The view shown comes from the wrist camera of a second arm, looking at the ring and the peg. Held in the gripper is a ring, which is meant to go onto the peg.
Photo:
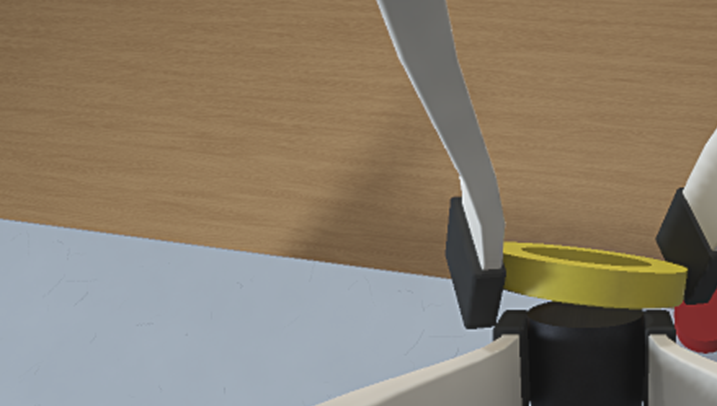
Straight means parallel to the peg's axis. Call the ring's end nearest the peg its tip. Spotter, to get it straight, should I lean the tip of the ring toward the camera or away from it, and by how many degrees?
Away from the camera, 5.2°
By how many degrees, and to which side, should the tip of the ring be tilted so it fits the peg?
7.2° to the right
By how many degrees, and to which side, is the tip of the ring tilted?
7.2° to the left
